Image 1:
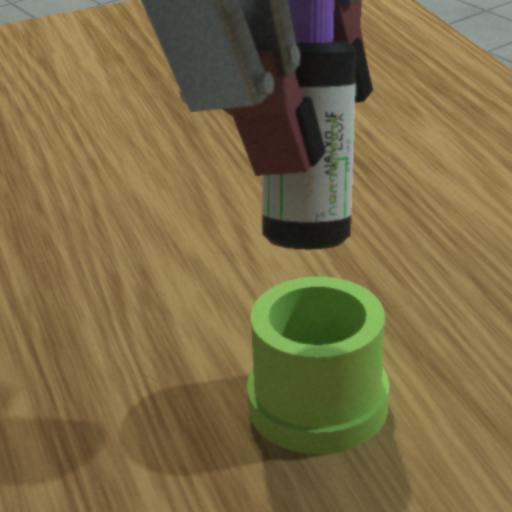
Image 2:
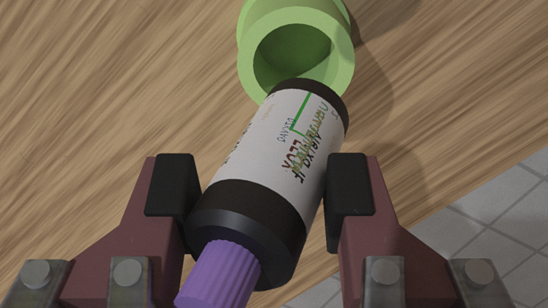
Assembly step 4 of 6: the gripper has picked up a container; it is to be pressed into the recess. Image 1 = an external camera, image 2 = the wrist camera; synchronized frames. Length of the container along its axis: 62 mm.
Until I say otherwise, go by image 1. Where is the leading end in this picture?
[305, 241]
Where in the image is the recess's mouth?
[317, 314]
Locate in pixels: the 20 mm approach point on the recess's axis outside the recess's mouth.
[317, 253]
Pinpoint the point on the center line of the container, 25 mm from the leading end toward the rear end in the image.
[307, 143]
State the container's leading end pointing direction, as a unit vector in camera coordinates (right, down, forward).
[0.00, 0.96, 0.29]
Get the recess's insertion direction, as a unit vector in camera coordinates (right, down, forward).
[0.05, 0.80, 0.59]
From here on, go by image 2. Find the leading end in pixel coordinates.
[308, 111]
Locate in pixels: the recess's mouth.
[295, 65]
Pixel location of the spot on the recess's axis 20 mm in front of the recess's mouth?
[298, 96]
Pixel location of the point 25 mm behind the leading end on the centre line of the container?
[276, 173]
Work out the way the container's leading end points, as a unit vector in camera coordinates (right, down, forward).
[0.33, -0.62, 0.71]
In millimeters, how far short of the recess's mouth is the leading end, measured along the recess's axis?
24.8 mm
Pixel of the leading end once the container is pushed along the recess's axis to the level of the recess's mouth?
[303, 71]
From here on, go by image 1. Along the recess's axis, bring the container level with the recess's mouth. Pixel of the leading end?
[306, 318]
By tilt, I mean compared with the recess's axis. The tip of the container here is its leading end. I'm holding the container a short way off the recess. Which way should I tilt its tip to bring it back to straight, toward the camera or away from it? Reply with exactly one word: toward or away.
away
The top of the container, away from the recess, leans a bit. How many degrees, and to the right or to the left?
1.6° to the right
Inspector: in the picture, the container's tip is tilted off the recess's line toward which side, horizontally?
Left
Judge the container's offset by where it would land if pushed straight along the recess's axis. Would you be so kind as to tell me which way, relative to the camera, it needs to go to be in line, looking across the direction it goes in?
Away from the camera
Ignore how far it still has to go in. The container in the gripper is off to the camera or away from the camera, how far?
To the camera, 1.5 mm.
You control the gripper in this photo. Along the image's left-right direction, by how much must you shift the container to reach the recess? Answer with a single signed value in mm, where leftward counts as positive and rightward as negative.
-2.8 mm
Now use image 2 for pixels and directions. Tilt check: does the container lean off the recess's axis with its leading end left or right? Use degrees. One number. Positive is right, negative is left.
+19.8
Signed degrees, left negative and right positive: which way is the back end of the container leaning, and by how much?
-19.8°
